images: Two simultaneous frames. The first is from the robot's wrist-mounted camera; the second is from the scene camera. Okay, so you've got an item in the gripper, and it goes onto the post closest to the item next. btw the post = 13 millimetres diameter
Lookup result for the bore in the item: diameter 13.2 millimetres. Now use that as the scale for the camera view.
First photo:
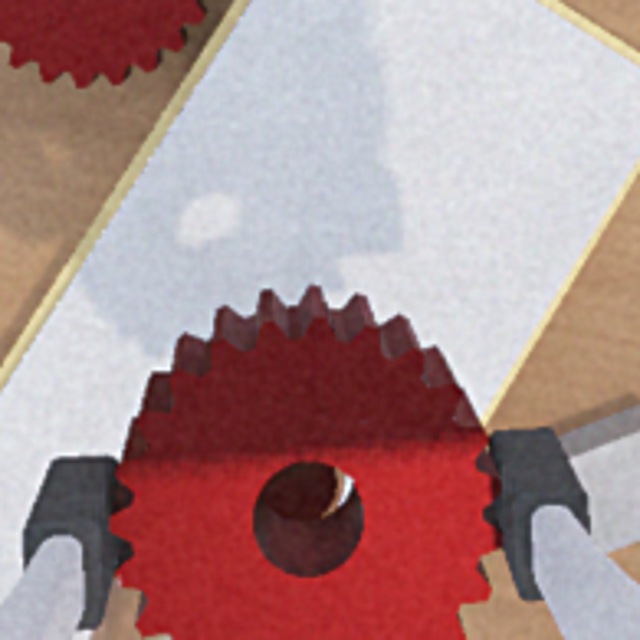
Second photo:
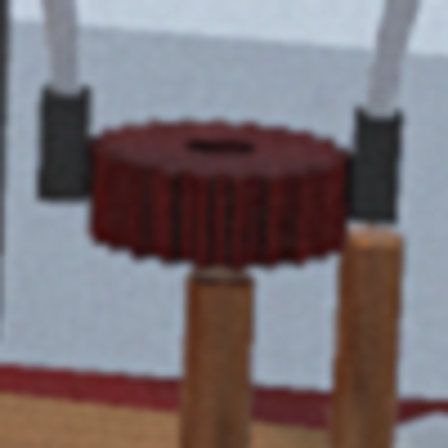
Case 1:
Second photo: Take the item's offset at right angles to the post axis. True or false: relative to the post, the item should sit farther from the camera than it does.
True

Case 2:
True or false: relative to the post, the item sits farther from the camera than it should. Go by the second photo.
False

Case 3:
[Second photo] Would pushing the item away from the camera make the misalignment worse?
No

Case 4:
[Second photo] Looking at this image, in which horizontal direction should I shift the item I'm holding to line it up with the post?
To the right.

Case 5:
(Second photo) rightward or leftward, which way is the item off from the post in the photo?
leftward
